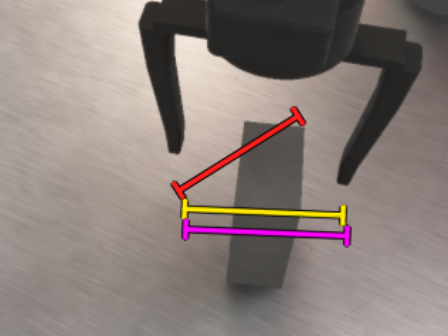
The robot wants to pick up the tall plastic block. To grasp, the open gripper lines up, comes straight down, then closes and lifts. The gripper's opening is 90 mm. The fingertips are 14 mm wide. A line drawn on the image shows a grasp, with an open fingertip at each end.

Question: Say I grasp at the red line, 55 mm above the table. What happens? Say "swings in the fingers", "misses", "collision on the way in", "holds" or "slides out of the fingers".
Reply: slides out of the fingers
